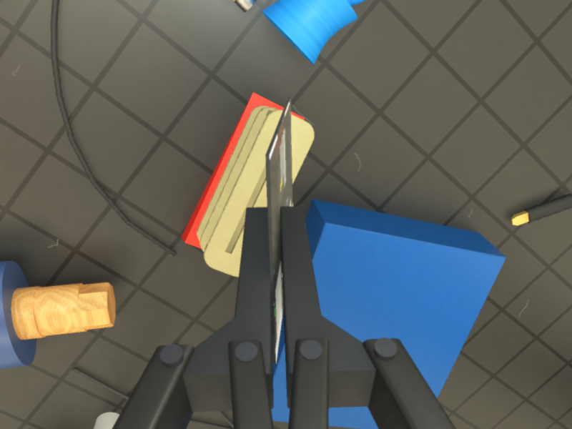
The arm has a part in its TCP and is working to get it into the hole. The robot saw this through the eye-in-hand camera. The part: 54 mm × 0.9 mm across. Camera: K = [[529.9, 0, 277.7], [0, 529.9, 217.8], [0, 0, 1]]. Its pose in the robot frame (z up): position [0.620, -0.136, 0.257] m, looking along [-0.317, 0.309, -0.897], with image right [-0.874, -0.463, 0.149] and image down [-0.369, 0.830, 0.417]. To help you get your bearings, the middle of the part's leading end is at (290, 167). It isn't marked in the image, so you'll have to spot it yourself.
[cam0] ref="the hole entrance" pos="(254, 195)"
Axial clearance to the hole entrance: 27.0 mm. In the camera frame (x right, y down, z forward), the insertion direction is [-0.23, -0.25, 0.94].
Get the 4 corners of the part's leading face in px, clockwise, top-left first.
(288, 100), (291, 100), (293, 229), (290, 229)
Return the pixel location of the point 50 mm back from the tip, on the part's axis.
(281, 213)
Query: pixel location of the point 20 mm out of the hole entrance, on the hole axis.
(264, 206)
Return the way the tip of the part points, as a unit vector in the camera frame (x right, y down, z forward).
[0.08, -0.36, 0.93]
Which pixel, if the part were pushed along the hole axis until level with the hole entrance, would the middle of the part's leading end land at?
(274, 157)
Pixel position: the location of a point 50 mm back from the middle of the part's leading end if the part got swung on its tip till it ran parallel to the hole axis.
(334, 195)
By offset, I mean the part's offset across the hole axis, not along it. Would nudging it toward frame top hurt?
Yes
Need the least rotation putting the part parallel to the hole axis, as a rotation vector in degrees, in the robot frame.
[13, -13, -2]
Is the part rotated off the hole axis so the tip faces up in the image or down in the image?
Up
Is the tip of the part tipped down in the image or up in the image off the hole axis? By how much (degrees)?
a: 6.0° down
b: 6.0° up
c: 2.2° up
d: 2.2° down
b
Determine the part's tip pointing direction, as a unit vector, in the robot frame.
[-0.23, -0.05, -0.97]
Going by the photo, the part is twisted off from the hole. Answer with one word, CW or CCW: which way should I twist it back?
CW
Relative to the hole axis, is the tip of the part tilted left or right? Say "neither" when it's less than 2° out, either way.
Right
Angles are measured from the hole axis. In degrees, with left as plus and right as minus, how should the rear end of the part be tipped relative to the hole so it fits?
-17.8°
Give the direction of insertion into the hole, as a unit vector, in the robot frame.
[0.00, 0.19, -0.98]
